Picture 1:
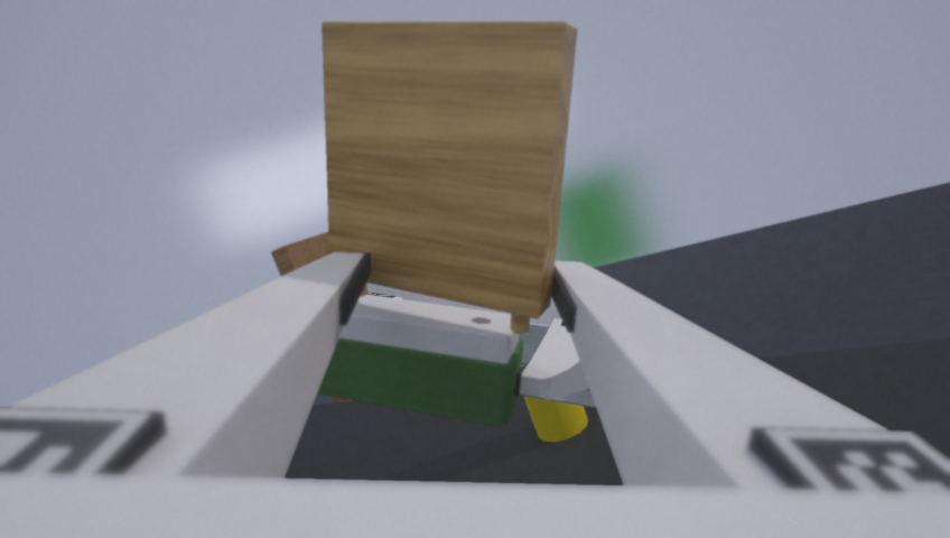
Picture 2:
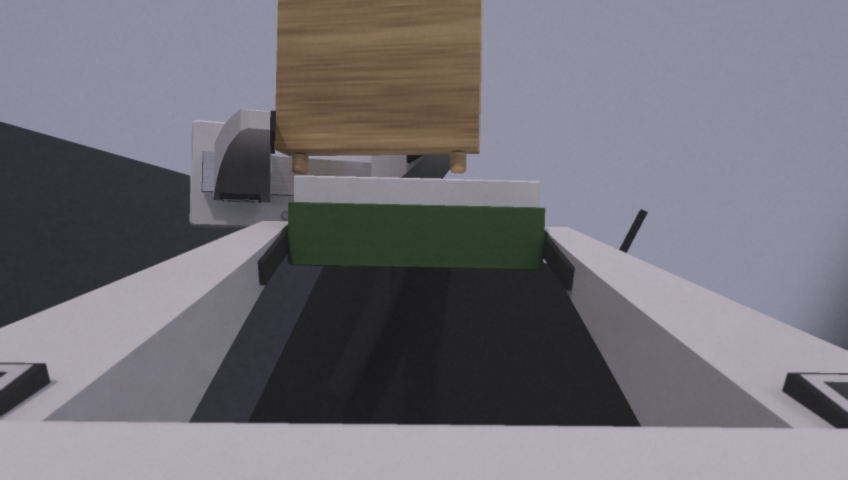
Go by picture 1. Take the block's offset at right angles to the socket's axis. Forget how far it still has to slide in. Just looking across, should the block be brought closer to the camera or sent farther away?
farther away

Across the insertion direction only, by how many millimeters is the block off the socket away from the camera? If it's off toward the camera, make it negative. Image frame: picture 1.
-7.9 mm

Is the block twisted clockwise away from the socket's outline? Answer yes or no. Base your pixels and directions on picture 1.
Yes

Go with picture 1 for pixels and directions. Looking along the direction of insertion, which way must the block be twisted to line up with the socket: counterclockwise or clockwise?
counterclockwise

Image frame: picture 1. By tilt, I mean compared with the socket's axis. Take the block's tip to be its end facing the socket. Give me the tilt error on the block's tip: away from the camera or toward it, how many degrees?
Away from the camera, 5°

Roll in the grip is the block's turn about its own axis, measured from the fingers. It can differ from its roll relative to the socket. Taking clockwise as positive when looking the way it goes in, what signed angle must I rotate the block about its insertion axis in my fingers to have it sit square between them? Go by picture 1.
-26°

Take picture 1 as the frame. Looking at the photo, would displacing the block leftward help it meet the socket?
Yes

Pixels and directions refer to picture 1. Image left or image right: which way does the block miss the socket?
Image right
